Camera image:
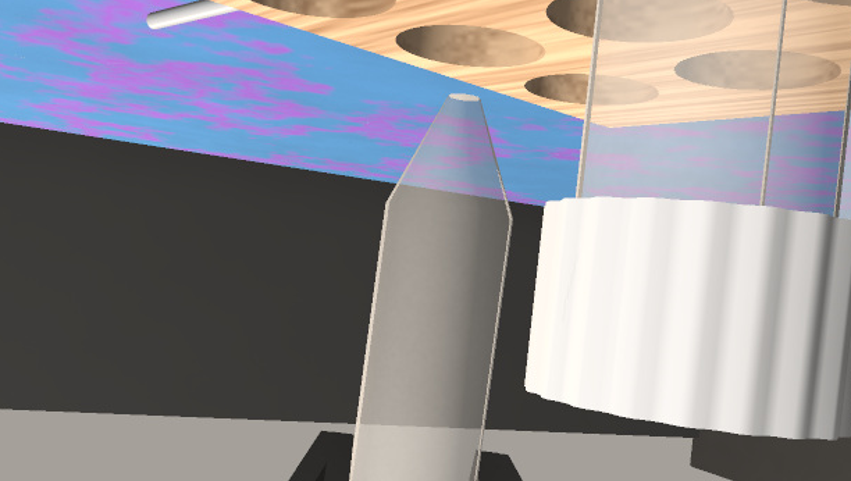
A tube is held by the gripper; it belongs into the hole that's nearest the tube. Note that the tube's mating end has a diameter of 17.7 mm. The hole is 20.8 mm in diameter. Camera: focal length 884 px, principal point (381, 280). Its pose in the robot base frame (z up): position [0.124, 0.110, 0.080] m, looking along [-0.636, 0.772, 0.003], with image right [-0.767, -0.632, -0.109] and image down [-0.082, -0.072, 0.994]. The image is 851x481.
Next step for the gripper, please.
It's lined up and straight, so slide it straight in.
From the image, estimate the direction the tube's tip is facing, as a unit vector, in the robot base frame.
[-0.01, -0.02, -1.00]
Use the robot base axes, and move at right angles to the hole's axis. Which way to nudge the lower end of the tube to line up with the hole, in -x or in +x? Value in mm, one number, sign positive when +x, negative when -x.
-0.2
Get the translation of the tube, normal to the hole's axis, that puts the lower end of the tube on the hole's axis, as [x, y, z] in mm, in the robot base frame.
[-0.2, 0.2, 0.0]
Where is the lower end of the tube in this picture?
(464, 97)
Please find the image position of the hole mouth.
(469, 47)
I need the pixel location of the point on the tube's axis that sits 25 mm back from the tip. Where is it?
(440, 276)
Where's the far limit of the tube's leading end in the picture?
(464, 100)
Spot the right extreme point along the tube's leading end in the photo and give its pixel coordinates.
(480, 99)
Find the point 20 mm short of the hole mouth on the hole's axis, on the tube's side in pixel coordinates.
(453, 191)
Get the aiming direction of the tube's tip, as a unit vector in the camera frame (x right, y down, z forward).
[0.13, -0.99, -0.01]
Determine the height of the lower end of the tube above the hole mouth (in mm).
7.0
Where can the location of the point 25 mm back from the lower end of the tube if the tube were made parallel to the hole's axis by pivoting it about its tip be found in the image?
(444, 277)
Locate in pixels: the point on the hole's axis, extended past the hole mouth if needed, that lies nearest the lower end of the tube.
(464, 97)
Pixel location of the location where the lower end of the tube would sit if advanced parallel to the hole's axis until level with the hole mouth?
(469, 47)
